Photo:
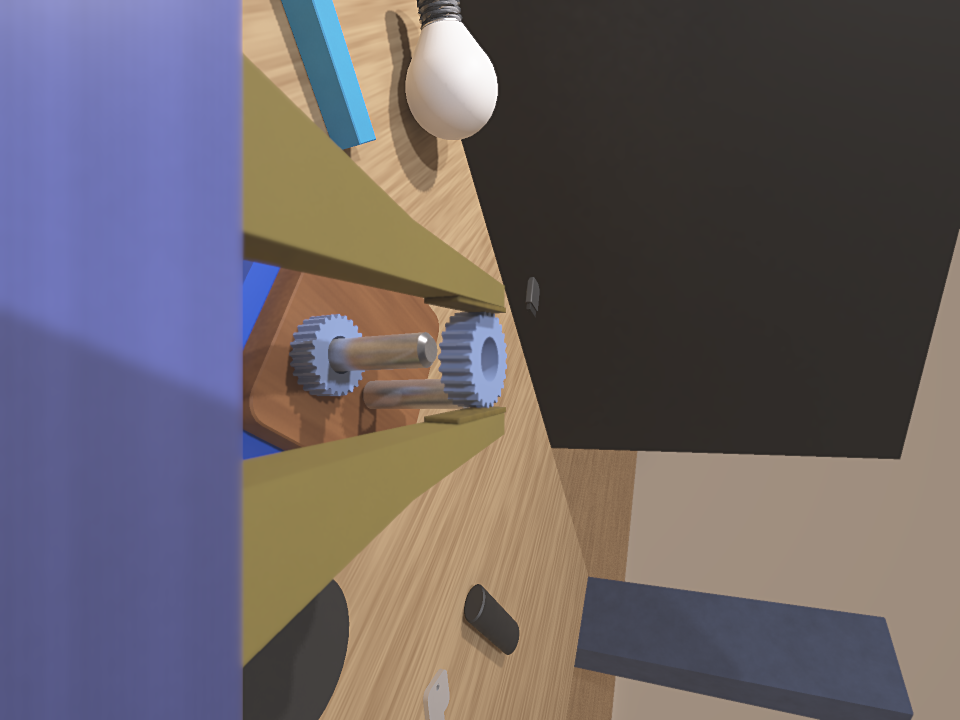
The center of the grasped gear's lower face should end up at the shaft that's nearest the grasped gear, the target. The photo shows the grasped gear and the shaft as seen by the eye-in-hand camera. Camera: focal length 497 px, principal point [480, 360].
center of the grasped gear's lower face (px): [460, 359]
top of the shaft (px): [431, 349]
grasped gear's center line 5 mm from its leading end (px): [475, 359]
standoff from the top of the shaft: 12 mm
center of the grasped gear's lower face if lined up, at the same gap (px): [464, 347]
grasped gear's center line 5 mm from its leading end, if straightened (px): [475, 358]
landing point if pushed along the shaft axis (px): [426, 360]
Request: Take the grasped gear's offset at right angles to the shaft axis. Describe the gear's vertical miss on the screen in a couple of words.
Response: Too far down
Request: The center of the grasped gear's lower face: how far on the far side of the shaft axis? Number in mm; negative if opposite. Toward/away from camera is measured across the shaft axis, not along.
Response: -3
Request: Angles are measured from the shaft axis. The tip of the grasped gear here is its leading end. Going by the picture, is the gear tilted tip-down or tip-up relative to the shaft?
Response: tip-up
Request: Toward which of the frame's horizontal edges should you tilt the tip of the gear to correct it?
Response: Toward the bottom edge
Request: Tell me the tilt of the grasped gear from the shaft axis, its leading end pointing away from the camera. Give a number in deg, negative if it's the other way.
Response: 0
